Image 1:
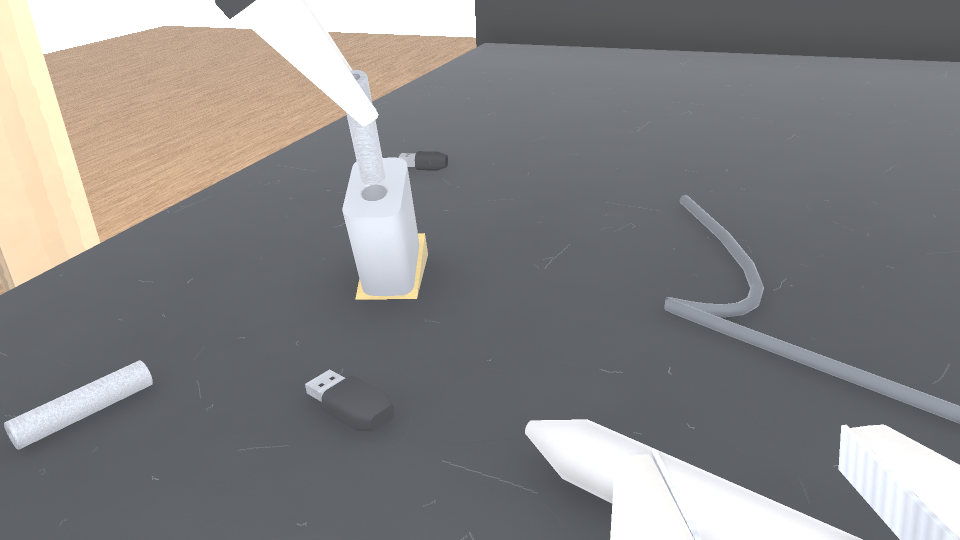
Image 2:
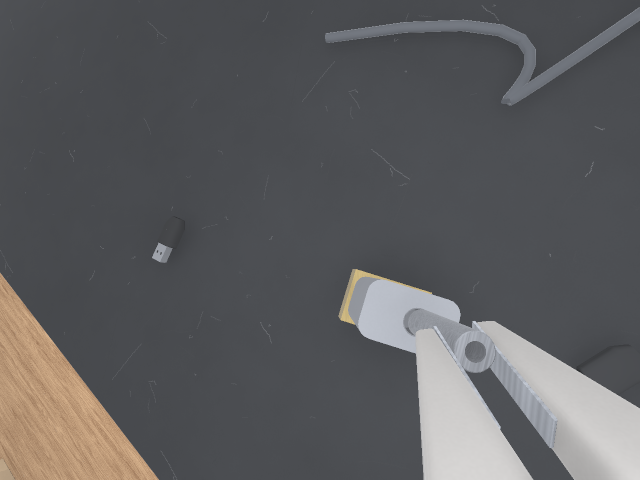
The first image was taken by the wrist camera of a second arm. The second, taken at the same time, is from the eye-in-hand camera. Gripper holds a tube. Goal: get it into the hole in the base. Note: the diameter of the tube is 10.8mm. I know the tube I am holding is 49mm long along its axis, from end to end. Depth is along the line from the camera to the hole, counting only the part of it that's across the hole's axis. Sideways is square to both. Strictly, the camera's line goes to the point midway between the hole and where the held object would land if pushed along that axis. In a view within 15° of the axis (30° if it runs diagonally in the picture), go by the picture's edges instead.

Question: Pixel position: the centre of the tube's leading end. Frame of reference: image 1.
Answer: (373,176)
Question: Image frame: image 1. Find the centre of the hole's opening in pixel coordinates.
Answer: (374,191)
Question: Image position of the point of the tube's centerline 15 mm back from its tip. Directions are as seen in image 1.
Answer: (367,148)
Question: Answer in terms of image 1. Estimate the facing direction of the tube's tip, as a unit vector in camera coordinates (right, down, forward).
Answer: [0.05, 0.68, 0.73]
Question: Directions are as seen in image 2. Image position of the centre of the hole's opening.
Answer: (417,322)
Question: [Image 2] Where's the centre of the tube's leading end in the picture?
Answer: (421,323)
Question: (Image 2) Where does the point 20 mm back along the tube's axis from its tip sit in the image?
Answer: (438,332)
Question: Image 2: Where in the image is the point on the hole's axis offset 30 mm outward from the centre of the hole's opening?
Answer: (442,336)
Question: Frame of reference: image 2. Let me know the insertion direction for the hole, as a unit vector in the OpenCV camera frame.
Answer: [-0.01, 0.08, 1.00]
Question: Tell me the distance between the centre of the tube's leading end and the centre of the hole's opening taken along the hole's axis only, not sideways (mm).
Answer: 8.0
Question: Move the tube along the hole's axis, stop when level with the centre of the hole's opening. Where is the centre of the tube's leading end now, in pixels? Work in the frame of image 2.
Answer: (416,320)
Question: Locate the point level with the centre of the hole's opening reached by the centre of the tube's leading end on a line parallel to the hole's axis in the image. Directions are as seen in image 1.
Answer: (375,190)
